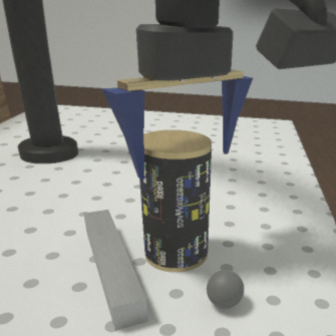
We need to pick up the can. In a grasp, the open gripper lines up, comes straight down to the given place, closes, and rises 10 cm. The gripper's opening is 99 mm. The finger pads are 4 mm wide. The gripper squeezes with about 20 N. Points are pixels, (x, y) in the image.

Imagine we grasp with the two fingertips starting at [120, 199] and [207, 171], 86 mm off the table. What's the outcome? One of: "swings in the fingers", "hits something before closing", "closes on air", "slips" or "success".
success
